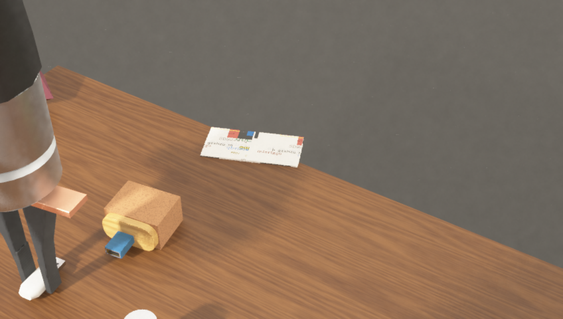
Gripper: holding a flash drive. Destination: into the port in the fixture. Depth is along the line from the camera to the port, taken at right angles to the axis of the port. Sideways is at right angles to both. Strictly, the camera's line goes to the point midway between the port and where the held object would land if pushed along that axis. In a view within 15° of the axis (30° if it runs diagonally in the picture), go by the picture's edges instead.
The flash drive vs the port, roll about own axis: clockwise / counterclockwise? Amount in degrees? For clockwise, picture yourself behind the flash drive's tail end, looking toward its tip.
Hard to tell from this view: somewhere between 25° clockwise and 6° counterclockwise. I'd look again from closer, or from another side.

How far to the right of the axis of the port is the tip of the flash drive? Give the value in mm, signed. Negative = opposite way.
-30

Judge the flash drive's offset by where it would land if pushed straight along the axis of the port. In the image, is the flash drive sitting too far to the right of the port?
No

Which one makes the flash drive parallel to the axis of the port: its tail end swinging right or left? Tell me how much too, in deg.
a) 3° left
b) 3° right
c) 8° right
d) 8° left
b

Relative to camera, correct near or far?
Near

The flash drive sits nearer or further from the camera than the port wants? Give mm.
Further, 25 mm.
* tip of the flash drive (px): (60, 260)
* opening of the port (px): (113, 253)
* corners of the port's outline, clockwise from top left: (106, 248), (118, 253), (119, 257), (107, 252)
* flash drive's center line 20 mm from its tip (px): (44, 276)
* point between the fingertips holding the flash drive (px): (42, 283)
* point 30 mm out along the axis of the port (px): (92, 278)
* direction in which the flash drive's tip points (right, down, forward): [0.43, -0.56, 0.71]
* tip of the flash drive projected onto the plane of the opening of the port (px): (75, 242)
